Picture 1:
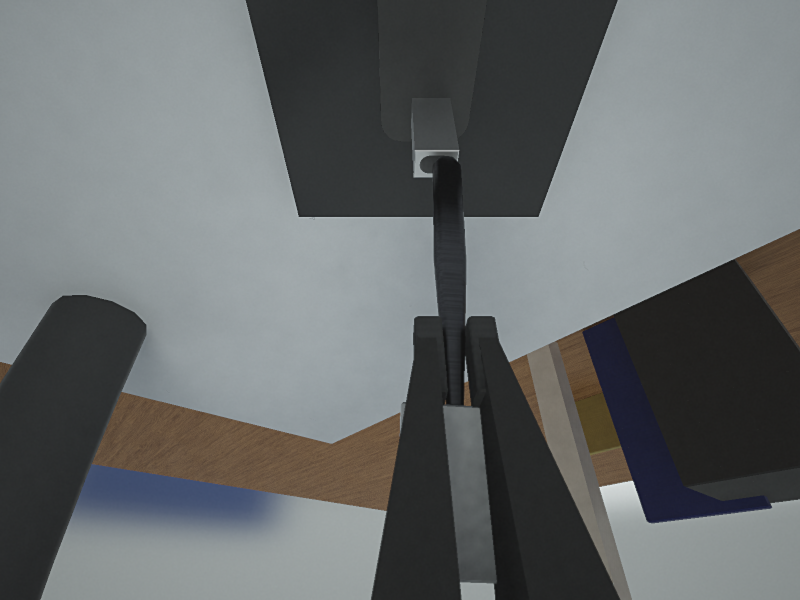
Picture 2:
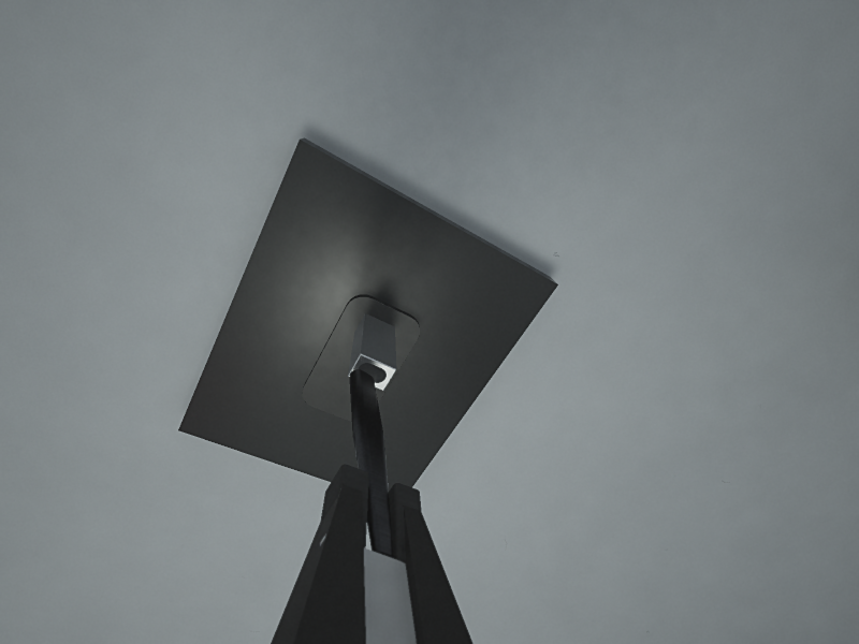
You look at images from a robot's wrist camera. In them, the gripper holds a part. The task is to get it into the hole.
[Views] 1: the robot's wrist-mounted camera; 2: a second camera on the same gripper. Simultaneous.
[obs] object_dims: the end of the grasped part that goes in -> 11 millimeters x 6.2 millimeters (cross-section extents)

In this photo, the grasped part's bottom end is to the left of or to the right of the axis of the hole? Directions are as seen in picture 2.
left

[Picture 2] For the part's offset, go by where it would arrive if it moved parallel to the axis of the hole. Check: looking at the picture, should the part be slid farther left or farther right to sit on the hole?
Farther right

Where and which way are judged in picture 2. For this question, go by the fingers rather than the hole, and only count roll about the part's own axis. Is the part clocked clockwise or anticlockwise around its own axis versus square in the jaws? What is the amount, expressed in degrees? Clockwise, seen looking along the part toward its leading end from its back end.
6° clockwise

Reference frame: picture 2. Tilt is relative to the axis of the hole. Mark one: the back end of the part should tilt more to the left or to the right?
left

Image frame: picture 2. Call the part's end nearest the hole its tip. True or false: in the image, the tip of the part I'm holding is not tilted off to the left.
False

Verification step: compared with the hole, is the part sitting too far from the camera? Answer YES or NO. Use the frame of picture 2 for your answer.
YES

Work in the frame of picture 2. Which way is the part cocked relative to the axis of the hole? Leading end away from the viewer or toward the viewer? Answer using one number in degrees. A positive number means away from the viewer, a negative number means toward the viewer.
8

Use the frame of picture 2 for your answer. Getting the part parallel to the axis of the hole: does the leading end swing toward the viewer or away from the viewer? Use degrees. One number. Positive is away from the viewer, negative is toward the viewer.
-8

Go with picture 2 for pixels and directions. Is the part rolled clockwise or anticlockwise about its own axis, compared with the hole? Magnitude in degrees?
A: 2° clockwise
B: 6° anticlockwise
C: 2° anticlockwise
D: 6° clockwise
D

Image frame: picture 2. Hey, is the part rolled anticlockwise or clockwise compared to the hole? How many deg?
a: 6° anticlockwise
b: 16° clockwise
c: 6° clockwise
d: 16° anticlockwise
c
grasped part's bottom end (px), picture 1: [446, 159]
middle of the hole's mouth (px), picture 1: [435, 164]
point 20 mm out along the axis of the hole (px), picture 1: [439, 196]
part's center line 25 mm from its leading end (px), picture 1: [448, 209]
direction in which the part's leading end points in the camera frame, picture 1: [0.04, -0.88, 0.48]
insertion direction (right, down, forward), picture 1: [0.00, -0.79, 0.61]
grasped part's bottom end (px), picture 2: [361, 374]
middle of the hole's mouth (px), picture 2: [372, 373]
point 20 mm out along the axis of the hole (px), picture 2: [370, 400]
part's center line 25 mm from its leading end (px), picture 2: [364, 403]
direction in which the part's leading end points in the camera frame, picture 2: [-0.19, -0.31, 0.93]
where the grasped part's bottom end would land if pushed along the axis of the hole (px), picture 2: [361, 374]
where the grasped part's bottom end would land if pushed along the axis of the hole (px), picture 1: [446, 159]
